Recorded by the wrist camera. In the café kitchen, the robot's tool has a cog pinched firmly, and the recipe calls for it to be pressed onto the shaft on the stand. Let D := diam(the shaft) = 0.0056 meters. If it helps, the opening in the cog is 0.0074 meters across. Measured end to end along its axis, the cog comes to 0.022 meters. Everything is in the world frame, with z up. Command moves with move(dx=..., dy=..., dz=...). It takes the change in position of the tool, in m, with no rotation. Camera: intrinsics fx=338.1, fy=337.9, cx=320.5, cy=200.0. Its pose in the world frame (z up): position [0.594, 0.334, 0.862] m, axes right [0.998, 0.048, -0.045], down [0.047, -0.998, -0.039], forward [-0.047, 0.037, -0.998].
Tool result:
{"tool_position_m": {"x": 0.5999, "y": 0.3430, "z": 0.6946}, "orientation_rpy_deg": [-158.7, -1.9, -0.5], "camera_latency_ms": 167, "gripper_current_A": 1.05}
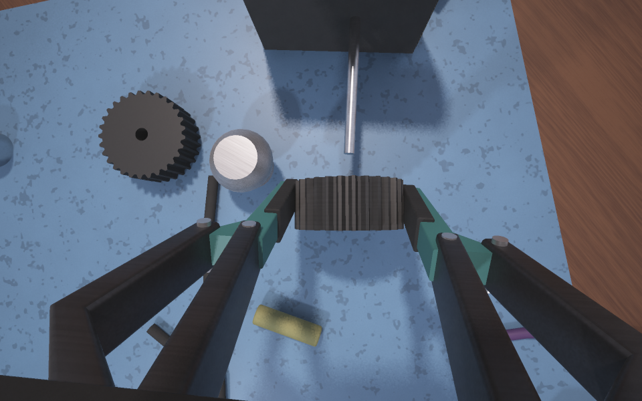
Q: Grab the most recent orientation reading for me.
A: [-158.7, -1.9, -0.5]
